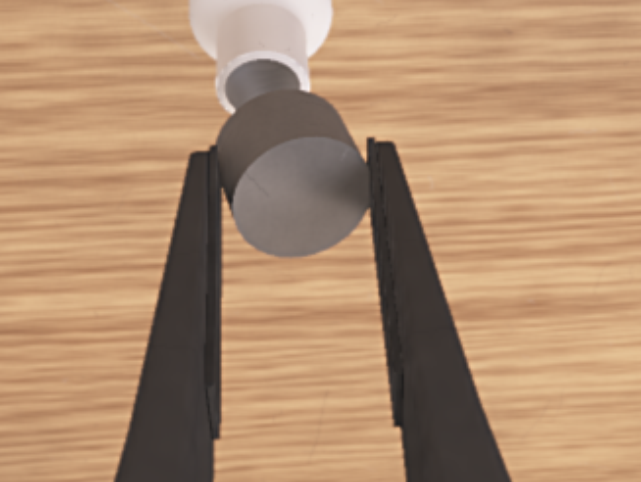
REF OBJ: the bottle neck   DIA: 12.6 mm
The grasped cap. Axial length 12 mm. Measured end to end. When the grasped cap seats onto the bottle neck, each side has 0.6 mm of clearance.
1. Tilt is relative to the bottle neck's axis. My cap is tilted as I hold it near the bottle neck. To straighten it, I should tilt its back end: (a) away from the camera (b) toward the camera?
a

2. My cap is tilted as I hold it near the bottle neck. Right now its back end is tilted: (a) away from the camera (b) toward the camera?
b

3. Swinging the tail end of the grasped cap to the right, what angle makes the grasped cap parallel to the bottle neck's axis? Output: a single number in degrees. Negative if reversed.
-12.2

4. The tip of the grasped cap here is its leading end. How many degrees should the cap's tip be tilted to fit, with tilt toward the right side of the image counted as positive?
12.2°

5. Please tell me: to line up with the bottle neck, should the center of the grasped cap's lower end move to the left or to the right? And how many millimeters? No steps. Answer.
2.0 mm left

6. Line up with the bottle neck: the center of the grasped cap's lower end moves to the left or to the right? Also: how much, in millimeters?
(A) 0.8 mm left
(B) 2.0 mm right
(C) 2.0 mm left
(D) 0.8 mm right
C
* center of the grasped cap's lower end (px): [280, 147]
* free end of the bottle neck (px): [262, 89]
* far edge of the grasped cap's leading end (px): [284, 203]
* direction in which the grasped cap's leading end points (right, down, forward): [-0.29, -0.48, 0.83]
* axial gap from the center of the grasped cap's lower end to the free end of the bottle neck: 12.0 mm
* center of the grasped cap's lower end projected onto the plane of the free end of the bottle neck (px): [277, 88]
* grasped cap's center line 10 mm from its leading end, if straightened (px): [282, 201]
